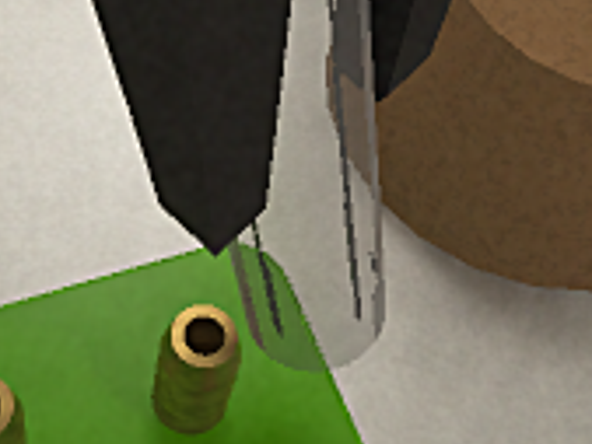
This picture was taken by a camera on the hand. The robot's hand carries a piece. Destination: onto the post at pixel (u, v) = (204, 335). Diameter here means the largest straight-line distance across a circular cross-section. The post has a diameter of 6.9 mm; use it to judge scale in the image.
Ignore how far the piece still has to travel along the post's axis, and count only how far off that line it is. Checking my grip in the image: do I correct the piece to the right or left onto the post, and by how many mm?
Left, 7.8 mm
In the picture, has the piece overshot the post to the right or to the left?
It has overshot to the right.
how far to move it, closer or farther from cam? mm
closer, 4.7 mm
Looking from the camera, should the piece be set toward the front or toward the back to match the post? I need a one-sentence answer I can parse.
It should be set toward the front.
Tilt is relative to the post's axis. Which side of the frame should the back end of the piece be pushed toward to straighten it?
Right
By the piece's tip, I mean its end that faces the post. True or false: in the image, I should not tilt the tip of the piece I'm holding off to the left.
False
